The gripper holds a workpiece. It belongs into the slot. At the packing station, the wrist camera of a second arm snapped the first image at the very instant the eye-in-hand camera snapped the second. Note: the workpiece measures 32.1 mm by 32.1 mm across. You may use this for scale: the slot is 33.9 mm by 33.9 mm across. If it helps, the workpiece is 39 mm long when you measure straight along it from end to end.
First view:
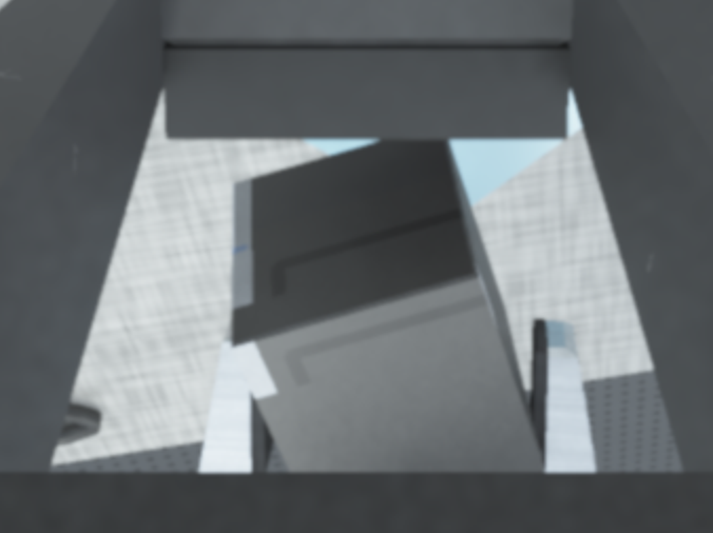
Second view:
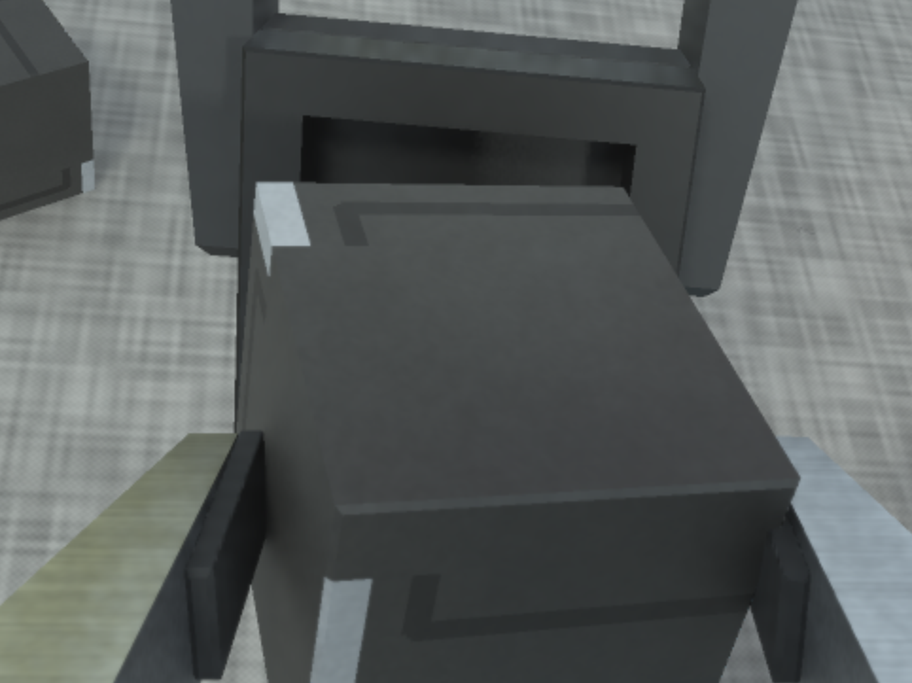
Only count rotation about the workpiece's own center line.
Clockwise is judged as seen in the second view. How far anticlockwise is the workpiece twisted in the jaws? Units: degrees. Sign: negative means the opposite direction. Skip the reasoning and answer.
-10

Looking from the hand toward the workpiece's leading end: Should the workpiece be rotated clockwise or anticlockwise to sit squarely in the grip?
anticlockwise

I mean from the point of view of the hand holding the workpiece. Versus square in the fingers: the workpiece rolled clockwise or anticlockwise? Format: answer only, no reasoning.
clockwise

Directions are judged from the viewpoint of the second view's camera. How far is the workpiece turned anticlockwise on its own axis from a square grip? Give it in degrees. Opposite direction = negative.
-10

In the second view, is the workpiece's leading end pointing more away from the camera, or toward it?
away
